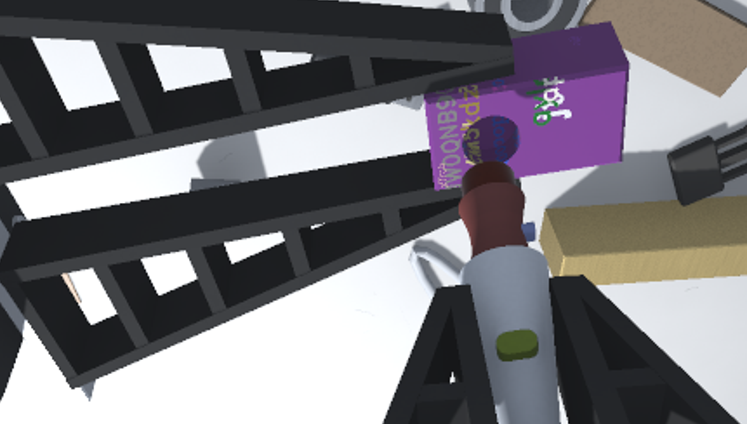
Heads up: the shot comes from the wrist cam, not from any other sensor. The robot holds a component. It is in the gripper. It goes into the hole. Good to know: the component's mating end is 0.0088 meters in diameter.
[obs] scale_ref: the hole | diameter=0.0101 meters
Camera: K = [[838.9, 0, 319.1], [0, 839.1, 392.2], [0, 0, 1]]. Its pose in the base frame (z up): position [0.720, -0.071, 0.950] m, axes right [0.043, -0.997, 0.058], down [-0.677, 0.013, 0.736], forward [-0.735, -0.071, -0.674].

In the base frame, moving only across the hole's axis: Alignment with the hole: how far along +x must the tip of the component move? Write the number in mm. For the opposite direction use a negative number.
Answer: 0.4
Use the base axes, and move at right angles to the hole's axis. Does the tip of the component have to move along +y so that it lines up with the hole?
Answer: No
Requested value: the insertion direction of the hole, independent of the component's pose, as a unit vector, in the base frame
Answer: [0.02, -0.08, -1.00]
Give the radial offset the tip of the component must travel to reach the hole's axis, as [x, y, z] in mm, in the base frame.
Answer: [0.4, -1.8, 0.2]
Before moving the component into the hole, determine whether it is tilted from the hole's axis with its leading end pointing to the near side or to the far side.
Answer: Near side
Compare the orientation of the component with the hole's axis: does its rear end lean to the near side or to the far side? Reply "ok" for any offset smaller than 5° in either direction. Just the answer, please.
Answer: Far side
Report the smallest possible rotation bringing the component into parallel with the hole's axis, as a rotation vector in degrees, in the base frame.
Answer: [-4, 13, -1]
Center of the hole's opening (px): (491,141)
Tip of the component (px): (487,178)
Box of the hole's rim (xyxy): [462, 115, 520, 166]
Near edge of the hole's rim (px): (486,116)
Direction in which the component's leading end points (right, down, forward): [-0.04, -0.88, 0.47]
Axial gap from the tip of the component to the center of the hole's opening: 10.7 mm
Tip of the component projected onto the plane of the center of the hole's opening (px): (480,143)
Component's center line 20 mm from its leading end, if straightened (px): (501,255)
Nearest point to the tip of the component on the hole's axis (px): (498,177)
